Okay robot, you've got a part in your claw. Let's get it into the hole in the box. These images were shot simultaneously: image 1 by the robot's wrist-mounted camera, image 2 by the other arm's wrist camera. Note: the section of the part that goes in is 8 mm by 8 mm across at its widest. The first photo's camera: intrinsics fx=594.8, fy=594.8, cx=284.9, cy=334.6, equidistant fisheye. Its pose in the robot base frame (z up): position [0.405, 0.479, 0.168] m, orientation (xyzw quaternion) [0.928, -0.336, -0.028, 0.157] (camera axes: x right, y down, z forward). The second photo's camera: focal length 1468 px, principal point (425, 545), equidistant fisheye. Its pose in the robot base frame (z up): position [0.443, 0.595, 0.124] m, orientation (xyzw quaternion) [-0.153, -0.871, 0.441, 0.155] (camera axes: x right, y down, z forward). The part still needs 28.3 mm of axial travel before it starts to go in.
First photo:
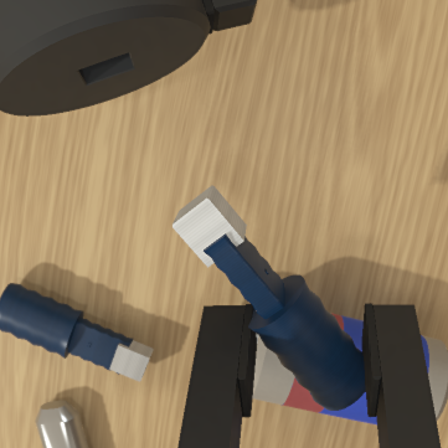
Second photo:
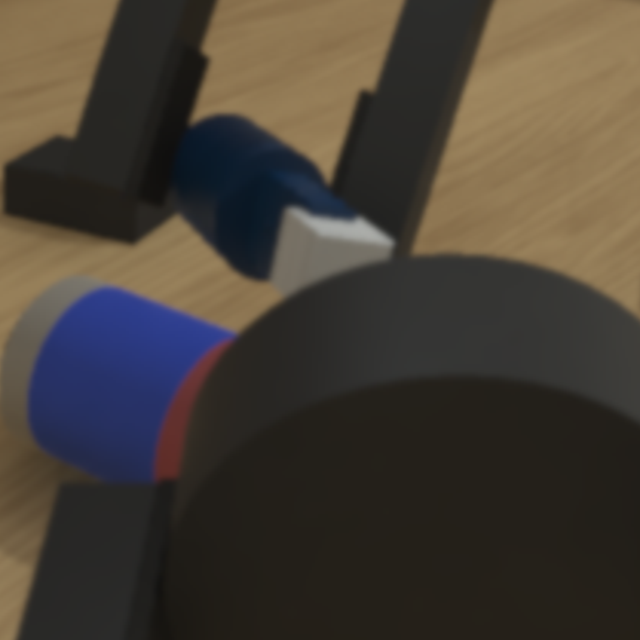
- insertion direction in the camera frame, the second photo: [0.02, 0.69, -0.73]
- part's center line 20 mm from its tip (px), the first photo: (263, 287)
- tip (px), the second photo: (347, 277)
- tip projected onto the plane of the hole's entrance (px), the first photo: (144, 56)
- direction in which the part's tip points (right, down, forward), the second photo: [0.39, 0.45, -0.80]
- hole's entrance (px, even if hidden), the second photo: (428, 469)
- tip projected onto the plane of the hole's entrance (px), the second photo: (341, 469)
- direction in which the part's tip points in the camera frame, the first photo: [-0.60, -0.69, -0.41]

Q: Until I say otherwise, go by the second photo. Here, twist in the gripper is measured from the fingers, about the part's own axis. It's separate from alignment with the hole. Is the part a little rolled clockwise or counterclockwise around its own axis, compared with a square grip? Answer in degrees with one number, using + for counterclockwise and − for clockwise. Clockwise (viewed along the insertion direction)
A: -3

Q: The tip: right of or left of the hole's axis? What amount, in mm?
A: 7.0 mm left

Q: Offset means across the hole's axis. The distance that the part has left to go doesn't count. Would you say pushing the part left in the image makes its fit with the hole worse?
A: Yes
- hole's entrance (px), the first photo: (107, 69)

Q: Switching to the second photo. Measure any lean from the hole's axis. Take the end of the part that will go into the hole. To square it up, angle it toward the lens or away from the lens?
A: Away from the lens

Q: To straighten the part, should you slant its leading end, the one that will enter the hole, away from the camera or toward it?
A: away
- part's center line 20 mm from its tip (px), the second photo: (282, 223)
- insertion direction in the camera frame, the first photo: [-0.31, -0.94, -0.17]
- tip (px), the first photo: (192, 204)

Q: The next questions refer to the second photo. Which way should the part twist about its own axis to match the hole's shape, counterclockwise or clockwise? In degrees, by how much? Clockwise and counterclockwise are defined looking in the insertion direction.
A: 18° clockwise
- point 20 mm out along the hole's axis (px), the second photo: (422, 327)

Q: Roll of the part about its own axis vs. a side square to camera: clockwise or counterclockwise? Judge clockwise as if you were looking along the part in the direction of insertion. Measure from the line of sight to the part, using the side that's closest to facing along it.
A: clockwise
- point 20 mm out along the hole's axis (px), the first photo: (139, 172)

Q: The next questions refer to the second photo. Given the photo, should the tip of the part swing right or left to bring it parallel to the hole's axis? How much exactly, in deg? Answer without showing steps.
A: 22° left

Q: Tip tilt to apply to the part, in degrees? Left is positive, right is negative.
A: +22°

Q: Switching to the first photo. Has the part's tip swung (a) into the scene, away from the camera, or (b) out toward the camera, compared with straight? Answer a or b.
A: b

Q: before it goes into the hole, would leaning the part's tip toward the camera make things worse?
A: yes
